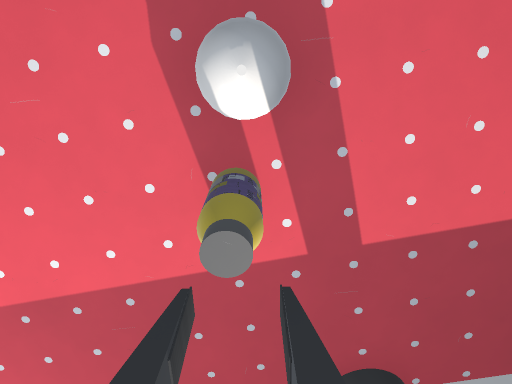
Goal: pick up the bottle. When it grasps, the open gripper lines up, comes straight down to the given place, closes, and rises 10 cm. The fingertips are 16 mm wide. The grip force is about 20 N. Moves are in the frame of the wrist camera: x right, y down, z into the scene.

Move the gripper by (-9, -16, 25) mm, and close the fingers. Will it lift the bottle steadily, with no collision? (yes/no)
yes

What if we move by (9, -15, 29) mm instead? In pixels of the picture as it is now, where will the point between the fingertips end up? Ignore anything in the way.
(255, 253)

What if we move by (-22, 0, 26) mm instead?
(198, 283)

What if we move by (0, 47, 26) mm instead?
(239, 371)

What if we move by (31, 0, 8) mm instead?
(301, 294)
